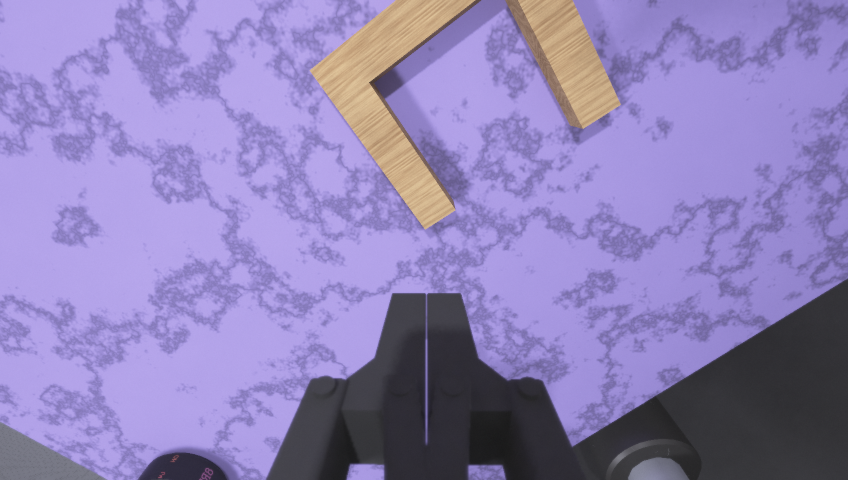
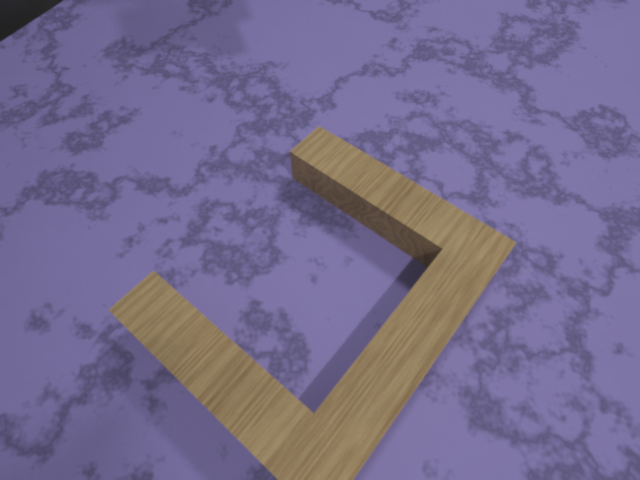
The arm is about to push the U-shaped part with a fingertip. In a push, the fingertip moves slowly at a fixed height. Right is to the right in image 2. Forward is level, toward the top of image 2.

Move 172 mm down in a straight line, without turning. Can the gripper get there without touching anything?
No.
